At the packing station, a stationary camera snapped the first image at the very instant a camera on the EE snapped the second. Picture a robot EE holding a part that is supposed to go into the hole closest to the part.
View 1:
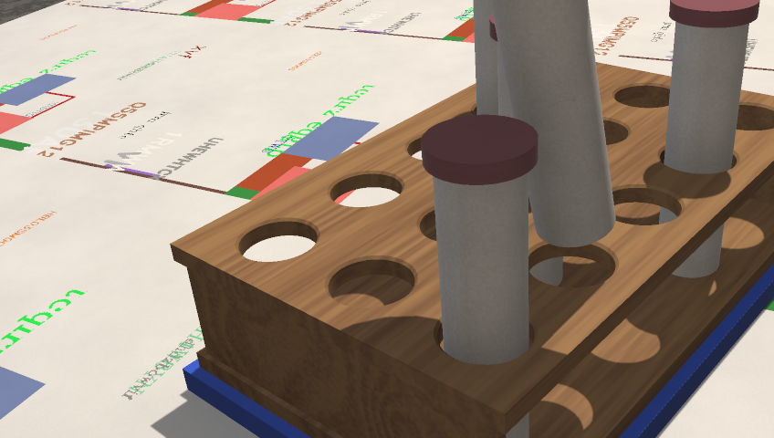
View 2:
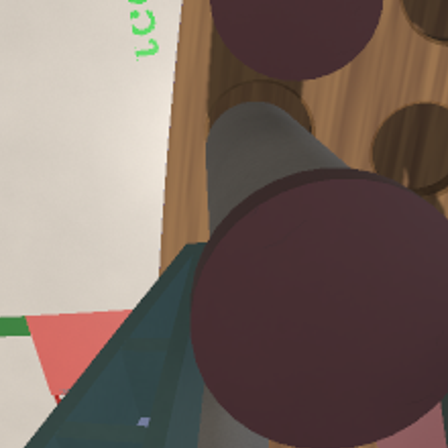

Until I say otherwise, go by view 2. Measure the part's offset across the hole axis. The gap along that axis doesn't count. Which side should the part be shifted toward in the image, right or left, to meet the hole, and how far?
Right, 1.3 mm

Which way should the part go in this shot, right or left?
It should go right.

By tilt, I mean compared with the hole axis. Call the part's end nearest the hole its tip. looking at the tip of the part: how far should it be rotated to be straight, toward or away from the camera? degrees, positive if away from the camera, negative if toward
-11°

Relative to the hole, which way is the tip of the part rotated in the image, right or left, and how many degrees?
Left, 4 degrees
